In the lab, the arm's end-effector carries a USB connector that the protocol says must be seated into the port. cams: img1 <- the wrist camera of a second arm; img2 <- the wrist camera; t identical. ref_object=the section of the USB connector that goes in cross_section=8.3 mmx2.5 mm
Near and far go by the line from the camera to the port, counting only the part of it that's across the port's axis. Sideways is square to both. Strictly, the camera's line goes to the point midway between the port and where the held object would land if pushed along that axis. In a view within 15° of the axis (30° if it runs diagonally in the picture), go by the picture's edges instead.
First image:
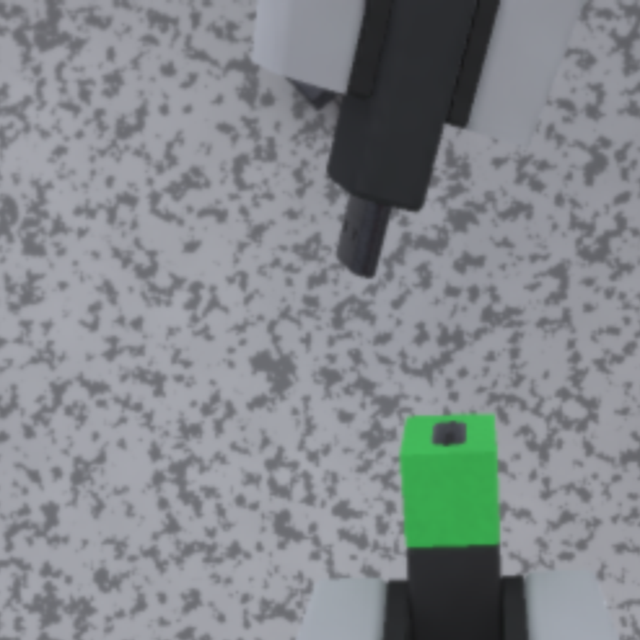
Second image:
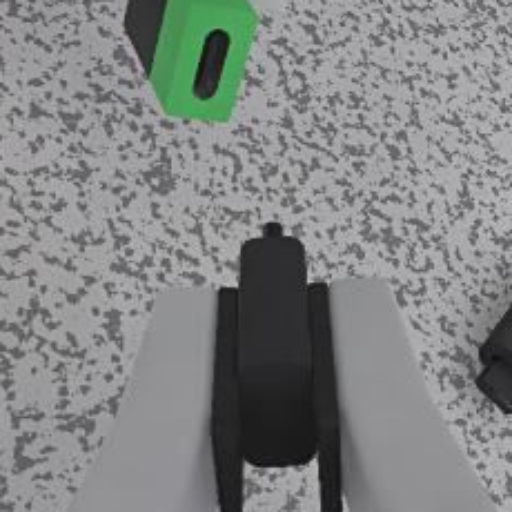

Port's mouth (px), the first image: (449, 433)
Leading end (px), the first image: (354, 268)
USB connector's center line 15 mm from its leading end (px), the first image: (393, 105)
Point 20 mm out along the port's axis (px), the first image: (437, 191)
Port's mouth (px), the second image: (211, 65)
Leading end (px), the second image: (274, 251)
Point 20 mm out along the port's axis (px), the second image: (263, 155)
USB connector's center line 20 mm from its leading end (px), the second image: (276, 351)
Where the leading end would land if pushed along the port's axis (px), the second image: (244, 194)
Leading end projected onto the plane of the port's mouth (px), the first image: (363, 395)

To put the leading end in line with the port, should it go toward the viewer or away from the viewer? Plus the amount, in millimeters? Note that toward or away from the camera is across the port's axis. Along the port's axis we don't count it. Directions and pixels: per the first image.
17 mm toward

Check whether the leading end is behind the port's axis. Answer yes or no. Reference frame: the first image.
Yes

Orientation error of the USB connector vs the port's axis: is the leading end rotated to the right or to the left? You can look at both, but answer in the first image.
Left

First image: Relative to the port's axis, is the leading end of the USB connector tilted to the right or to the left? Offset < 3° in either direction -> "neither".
Left

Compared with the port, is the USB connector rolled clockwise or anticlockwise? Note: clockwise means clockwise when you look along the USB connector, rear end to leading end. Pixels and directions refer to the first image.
Anticlockwise

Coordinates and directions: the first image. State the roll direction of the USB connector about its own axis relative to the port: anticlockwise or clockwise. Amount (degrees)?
19° anticlockwise

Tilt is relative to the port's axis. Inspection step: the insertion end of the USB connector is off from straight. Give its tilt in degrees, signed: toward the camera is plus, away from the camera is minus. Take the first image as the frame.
-2°
